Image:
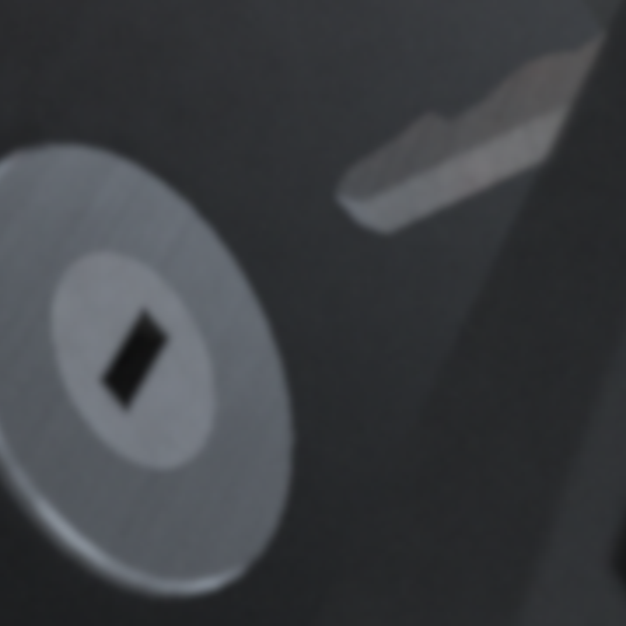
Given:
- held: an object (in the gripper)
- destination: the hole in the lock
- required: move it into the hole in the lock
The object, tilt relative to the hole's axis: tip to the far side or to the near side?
far side
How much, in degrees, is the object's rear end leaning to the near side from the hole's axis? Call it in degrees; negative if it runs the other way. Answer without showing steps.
5
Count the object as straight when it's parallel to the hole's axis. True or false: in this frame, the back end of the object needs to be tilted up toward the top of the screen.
True
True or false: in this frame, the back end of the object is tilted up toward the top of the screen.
False
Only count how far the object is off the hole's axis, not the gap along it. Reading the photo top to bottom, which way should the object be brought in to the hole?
Toward the bottom
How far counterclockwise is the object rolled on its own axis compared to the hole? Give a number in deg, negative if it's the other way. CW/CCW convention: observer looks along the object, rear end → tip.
4
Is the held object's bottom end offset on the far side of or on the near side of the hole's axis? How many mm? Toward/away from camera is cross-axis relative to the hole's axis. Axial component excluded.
0.5 mm to the near side
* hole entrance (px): [134, 359]
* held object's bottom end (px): [353, 196]
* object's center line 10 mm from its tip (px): [491, 130]
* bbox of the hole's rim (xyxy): [97, 305, 170, 414]
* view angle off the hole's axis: 54°
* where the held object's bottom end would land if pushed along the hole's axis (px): [111, 325]
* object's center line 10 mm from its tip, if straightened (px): [497, 120]
